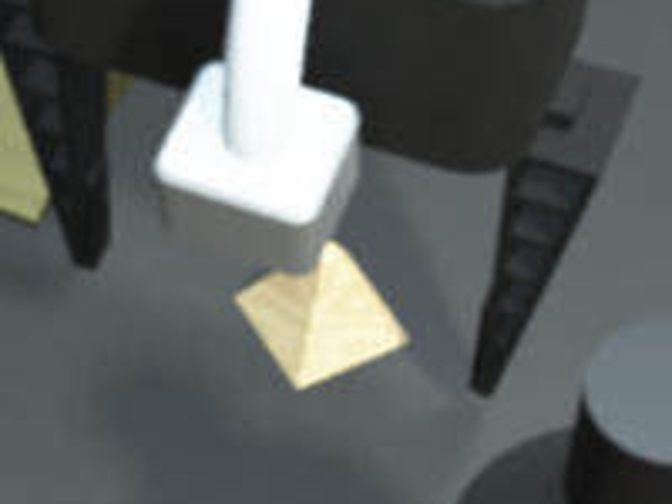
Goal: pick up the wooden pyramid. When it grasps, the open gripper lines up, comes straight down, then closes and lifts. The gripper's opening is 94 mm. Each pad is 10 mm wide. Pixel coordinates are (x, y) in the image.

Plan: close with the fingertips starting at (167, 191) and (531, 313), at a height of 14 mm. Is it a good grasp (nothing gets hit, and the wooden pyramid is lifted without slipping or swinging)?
No
